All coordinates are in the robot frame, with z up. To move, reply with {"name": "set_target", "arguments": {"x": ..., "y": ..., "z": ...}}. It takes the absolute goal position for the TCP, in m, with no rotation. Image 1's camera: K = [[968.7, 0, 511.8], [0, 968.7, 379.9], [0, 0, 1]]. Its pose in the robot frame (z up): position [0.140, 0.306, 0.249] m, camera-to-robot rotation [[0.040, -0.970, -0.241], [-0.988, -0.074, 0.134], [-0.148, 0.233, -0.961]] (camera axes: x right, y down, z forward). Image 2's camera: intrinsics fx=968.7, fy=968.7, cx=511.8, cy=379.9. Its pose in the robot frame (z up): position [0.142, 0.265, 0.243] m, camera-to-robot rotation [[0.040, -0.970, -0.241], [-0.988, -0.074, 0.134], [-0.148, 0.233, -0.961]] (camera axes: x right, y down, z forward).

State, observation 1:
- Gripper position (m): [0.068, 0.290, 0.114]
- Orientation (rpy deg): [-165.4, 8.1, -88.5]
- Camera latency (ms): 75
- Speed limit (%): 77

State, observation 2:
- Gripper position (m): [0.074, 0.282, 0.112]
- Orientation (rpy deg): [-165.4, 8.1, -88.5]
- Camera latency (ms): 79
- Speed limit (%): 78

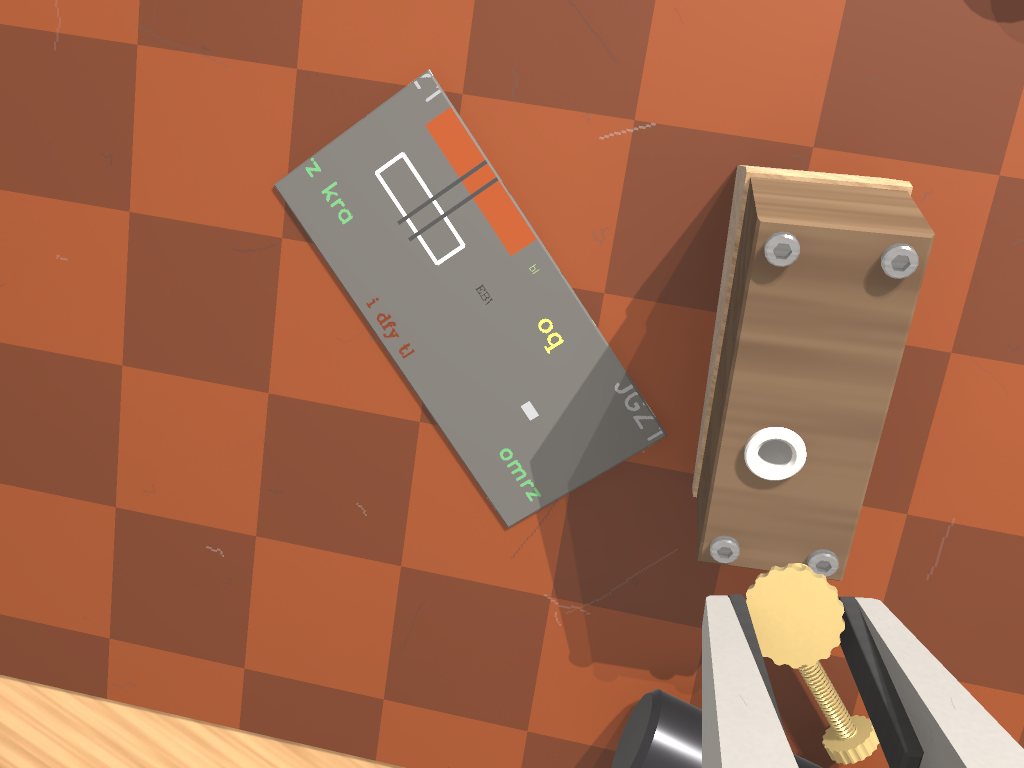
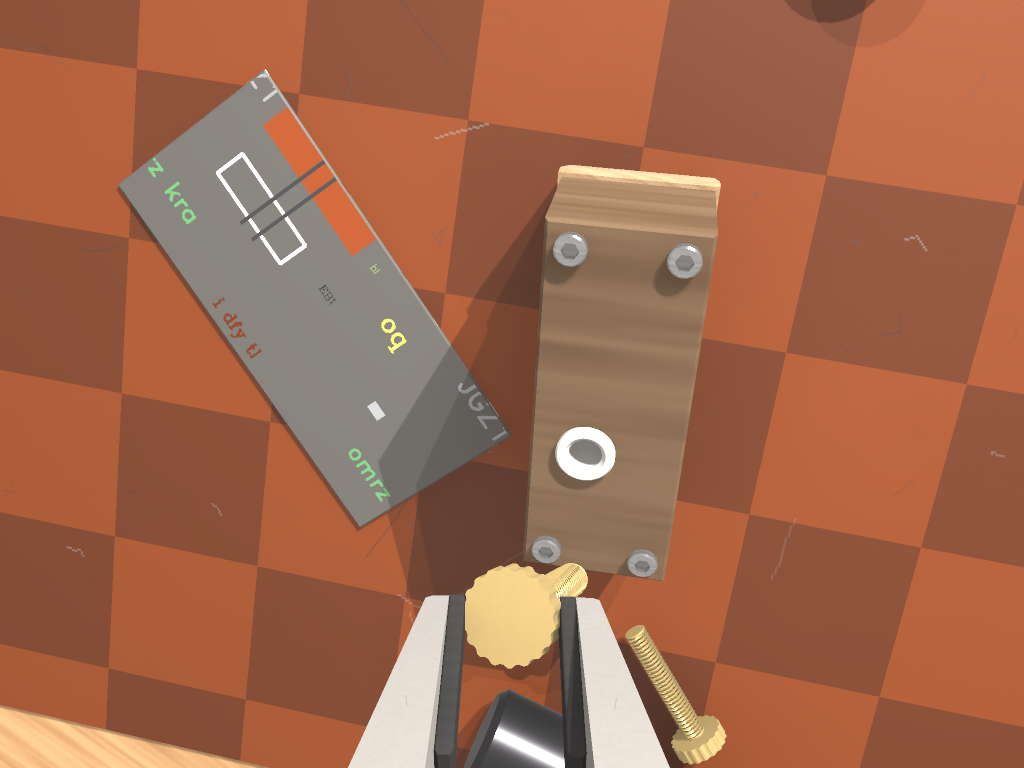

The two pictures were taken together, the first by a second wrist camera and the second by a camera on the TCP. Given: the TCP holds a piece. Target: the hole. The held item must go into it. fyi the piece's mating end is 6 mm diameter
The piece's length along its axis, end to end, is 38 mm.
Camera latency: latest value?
79 ms
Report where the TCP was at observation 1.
[0.068, 0.290, 0.114]
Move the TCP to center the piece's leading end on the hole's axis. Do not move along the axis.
{"name": "set_target", "arguments": {"x": 0.076, "y": 0.284, "z": 0.112}}
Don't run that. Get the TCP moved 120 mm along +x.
{"name": "set_target", "arguments": {"x": 0.194, "y": 0.282, "z": 0.112}}
